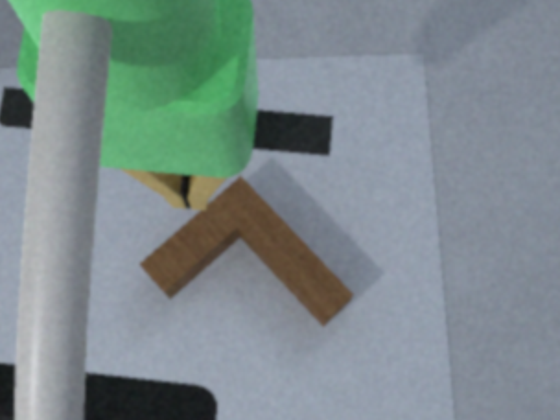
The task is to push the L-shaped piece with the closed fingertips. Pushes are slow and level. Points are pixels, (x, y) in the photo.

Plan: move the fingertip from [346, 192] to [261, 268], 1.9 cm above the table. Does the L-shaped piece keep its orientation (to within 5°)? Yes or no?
No
